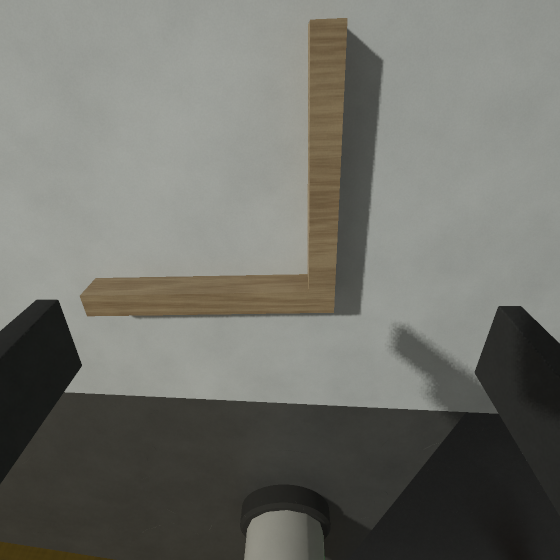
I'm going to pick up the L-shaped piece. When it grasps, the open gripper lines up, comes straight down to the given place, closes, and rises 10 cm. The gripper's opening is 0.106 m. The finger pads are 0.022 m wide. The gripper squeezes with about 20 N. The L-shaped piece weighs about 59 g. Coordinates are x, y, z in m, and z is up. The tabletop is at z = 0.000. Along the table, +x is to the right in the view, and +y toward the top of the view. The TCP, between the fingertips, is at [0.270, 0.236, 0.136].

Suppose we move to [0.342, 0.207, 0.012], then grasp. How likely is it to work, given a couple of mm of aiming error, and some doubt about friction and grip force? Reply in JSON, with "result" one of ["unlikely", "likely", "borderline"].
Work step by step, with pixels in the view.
Open fingertips: [315, 240] and [500, 242]
Their height above the table: 0.012 m
Way in: a finger hits the L-shaped piece at [315, 264].
Answer: {"result": "unlikely"}
